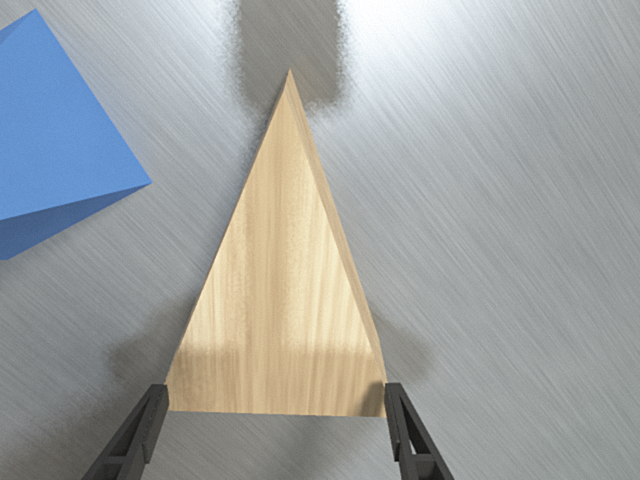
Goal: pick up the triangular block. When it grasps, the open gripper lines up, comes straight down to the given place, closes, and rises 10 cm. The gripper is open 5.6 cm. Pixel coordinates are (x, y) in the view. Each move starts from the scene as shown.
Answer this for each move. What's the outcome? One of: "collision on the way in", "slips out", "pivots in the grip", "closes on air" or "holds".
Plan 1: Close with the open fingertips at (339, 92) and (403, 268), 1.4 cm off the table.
closes on air
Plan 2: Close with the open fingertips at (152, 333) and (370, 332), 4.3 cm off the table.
closes on air
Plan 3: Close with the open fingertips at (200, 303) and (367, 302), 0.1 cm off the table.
collision on the way in
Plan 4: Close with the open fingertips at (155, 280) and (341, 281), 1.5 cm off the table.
collision on the way in
